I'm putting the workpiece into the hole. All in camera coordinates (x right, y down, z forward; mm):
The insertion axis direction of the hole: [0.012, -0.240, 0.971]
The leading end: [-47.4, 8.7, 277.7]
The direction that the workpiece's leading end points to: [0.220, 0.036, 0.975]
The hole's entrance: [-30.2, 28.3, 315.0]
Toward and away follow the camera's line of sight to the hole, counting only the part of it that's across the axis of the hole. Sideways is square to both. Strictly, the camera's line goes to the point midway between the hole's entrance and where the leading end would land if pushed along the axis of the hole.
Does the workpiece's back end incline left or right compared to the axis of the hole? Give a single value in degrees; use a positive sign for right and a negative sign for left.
-18
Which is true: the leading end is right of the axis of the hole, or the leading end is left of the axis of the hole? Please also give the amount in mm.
27.2 mm left
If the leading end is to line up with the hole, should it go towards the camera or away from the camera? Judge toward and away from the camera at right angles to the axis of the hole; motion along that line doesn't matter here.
Away
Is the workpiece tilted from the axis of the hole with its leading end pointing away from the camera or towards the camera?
Away
